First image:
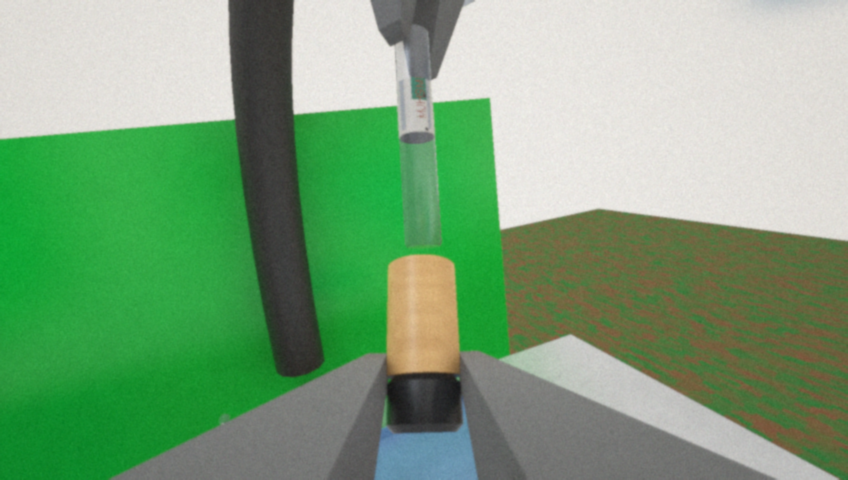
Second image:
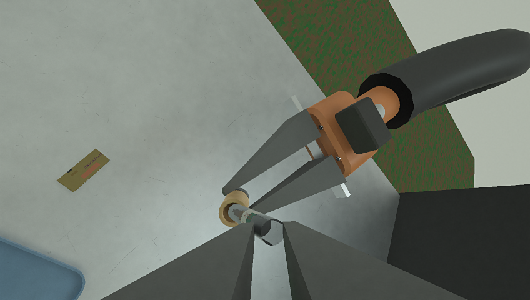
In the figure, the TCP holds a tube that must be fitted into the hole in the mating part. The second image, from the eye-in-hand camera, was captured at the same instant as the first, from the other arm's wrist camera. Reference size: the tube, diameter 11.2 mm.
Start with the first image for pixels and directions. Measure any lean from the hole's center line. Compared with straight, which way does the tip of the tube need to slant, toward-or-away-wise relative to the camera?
Toward the camera
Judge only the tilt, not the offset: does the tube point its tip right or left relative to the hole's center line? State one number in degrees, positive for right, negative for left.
2
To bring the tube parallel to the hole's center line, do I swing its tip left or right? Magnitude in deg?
Left, 2°
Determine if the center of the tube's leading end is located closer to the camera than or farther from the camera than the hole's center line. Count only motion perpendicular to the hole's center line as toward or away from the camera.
Closer
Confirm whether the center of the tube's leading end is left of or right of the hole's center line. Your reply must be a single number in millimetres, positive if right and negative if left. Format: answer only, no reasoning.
1
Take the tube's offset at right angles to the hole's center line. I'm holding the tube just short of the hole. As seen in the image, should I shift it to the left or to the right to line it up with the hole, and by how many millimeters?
To the left, 1 mm
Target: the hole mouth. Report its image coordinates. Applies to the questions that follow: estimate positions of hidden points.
(421, 268)
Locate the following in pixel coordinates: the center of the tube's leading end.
(423, 246)
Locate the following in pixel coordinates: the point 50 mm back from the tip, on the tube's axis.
(414, 91)
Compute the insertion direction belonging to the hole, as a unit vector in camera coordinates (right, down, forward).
[0.02, 0.90, -0.43]
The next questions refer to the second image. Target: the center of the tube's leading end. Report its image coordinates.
(235, 211)
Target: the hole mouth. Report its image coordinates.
(233, 213)
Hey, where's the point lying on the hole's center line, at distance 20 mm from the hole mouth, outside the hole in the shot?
(230, 222)
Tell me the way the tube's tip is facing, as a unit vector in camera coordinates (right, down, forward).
[-0.34, 0.10, 0.94]
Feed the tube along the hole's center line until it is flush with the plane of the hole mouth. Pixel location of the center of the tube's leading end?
(236, 209)
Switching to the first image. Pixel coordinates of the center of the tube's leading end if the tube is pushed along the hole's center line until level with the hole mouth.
(424, 263)
